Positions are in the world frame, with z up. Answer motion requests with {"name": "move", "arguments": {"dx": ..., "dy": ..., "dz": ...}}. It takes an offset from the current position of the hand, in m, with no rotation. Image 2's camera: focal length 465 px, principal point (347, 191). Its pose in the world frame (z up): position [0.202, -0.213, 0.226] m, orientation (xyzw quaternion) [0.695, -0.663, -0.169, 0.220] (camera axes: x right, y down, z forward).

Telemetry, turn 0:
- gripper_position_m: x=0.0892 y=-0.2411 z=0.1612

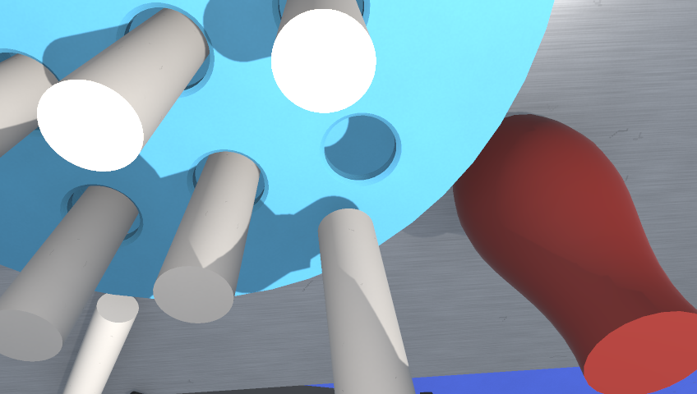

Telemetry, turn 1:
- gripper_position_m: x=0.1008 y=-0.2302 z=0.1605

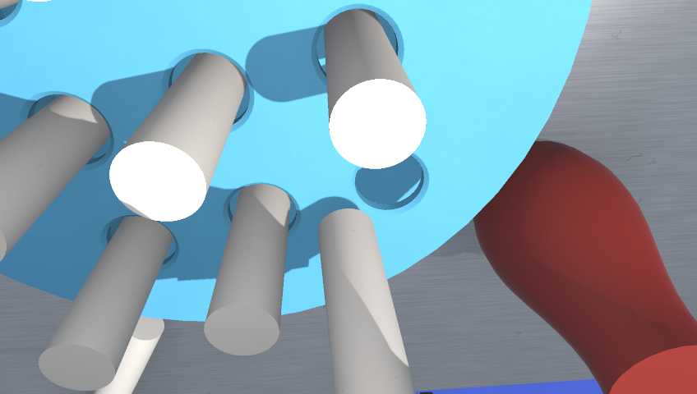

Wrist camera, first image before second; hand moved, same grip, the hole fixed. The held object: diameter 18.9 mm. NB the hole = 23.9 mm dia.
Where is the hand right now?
x=0.1008 y=-0.2302 z=0.1605

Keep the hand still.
{"name": "move", "arguments": {"dx": 0.0000, "dy": 0.0000, "dz": 0.0000}}

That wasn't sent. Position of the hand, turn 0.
x=0.0892 y=-0.2411 z=0.1612

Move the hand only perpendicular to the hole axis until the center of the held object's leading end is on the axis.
{"name": "move", "arguments": {"dx": 0.0136, "dy": -0.0147, "dz": 0.0000}}
